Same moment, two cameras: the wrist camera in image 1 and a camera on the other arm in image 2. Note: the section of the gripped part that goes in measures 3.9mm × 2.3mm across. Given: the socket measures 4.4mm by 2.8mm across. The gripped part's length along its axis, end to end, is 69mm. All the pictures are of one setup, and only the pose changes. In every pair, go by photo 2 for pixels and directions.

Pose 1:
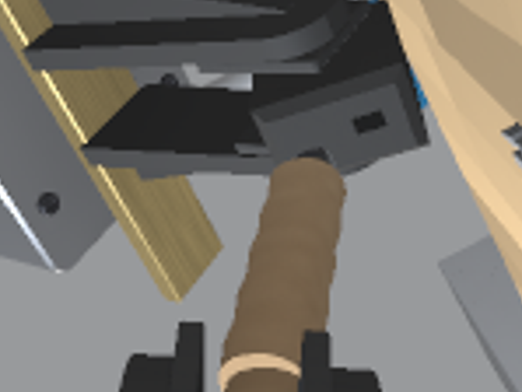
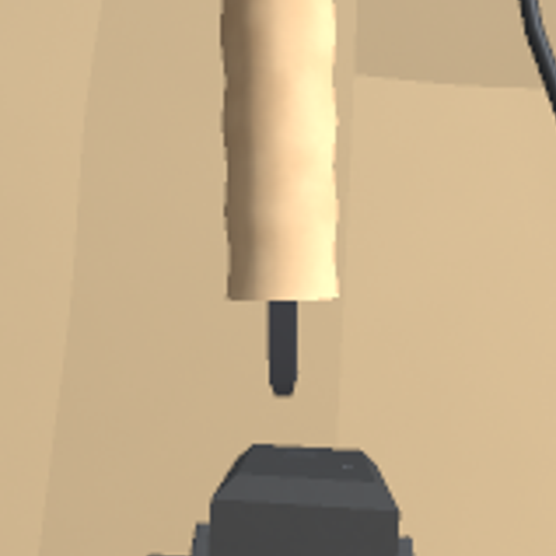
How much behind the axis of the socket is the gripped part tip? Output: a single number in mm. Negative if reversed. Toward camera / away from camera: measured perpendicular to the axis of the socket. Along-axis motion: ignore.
-8

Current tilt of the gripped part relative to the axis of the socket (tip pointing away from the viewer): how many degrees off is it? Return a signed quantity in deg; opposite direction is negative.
+7

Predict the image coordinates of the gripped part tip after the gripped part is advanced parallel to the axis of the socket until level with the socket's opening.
(280, 464)

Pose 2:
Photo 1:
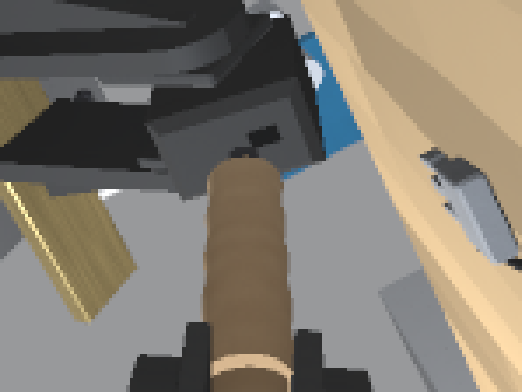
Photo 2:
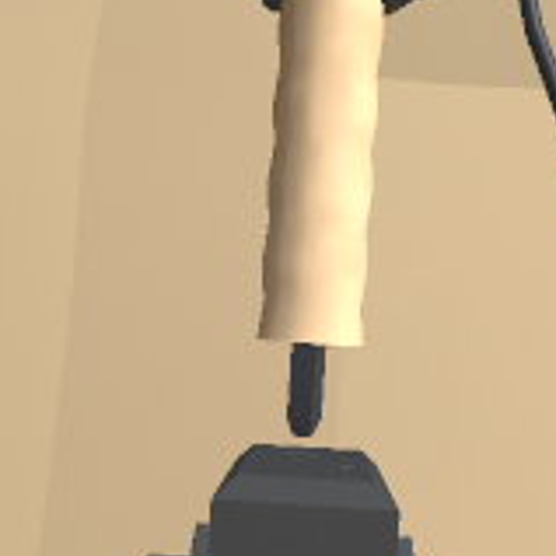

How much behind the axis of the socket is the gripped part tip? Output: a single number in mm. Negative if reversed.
-3

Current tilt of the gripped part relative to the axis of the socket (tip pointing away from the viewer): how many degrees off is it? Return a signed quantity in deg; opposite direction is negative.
0

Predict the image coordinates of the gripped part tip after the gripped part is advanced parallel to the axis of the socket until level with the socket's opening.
(302, 458)

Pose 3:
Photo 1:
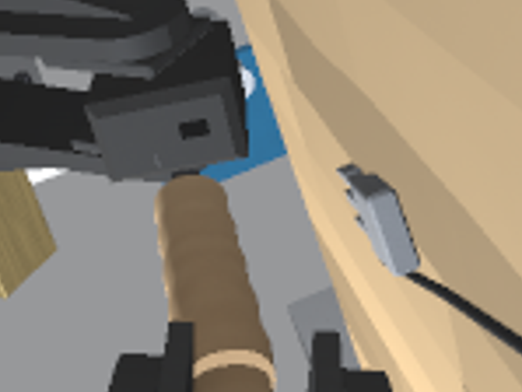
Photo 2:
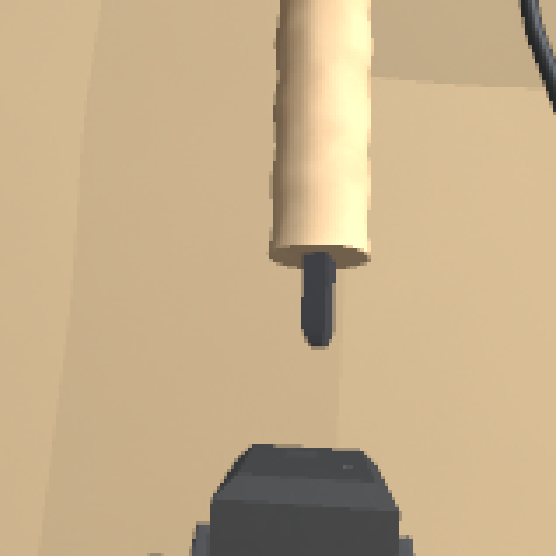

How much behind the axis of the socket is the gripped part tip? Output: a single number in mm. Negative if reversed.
-1

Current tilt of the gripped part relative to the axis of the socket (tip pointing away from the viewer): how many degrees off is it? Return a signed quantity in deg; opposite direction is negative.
-9

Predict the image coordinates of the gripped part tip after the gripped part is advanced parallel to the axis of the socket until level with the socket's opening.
(311, 456)

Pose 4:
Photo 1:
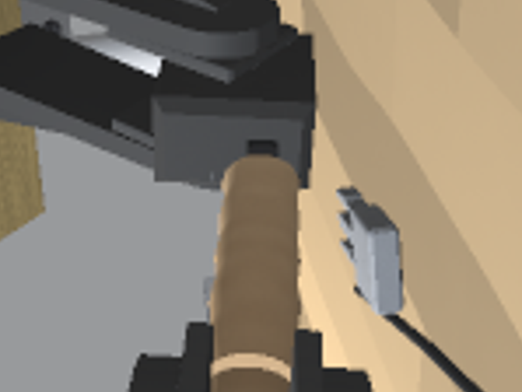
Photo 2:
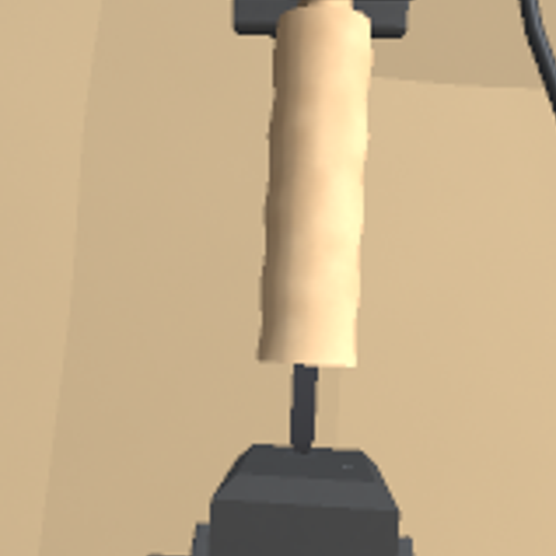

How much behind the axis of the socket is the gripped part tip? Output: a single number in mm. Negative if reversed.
0

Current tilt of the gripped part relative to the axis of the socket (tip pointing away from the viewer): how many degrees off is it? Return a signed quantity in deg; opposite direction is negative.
0

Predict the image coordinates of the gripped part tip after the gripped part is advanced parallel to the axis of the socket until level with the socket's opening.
(301, 453)

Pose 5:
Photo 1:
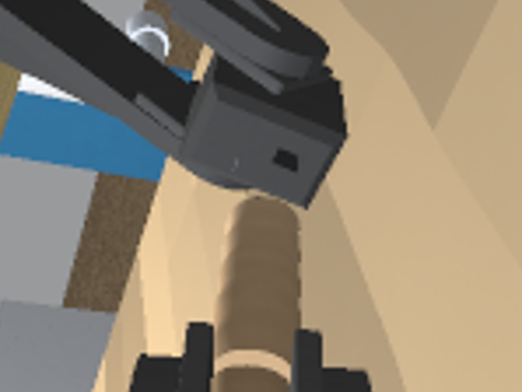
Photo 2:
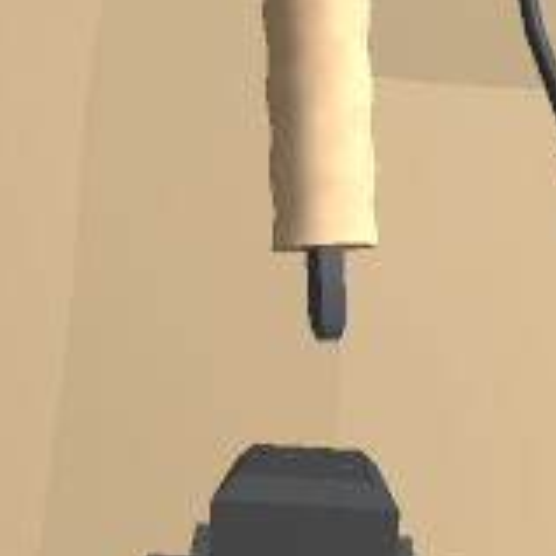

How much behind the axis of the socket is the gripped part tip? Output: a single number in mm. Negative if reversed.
-3

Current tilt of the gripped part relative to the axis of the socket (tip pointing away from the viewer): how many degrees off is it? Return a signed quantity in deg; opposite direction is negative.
+3

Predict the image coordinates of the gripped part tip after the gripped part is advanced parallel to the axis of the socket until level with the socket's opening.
(321, 458)

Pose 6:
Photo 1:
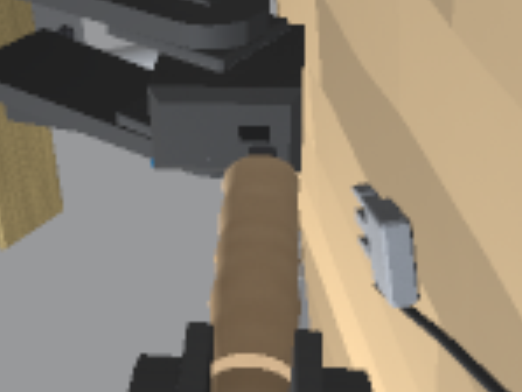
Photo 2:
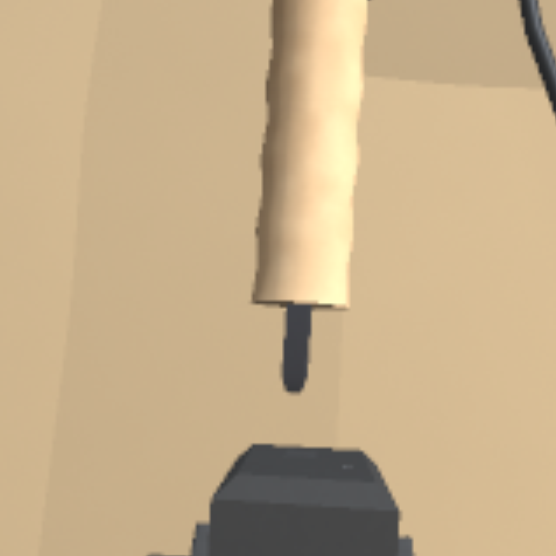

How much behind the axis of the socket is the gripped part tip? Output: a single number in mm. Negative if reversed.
+2

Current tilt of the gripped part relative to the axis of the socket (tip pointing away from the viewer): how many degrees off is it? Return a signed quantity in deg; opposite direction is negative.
-1

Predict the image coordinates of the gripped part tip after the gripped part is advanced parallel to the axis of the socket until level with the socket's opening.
(290, 450)
